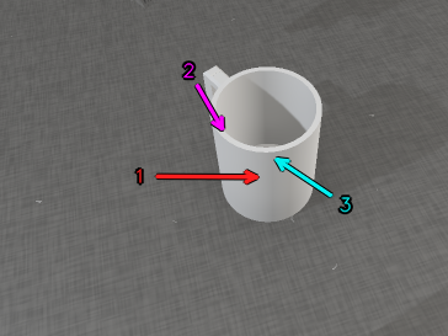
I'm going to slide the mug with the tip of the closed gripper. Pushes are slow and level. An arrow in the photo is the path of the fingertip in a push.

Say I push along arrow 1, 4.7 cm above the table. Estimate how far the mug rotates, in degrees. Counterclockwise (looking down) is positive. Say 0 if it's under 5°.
40
